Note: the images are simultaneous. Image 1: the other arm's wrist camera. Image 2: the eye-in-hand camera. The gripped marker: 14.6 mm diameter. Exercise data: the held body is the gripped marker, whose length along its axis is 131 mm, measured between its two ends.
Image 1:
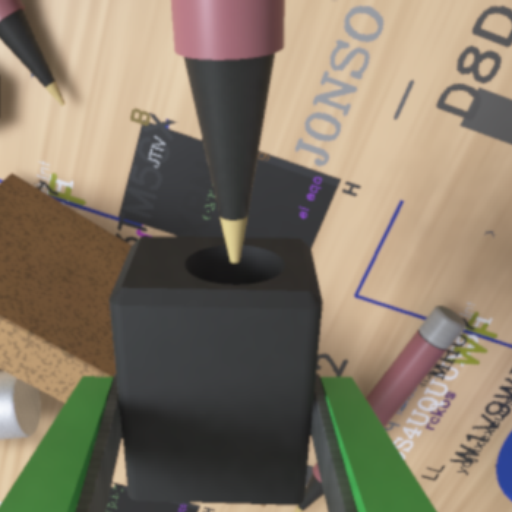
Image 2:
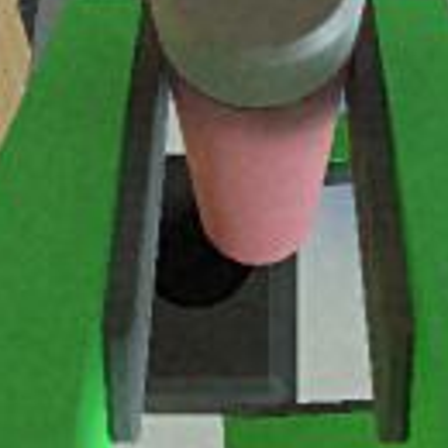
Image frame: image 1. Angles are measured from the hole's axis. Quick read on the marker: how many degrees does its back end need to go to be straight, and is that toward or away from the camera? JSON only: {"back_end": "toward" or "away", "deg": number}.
{"back_end": "away", "deg": 4}

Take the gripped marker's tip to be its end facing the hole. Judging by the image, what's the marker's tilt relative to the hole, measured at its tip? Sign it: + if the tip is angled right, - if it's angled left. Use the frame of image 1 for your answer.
2°

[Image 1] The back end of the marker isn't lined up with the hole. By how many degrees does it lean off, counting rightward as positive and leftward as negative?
-2°

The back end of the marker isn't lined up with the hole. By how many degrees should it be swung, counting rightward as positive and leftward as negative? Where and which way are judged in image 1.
+2°

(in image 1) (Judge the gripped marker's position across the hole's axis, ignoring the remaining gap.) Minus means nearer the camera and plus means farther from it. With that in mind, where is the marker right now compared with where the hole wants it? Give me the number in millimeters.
-9.4 mm

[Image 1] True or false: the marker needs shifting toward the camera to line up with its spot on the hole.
False

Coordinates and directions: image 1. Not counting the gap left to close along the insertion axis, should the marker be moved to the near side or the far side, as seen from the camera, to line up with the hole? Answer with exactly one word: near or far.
far
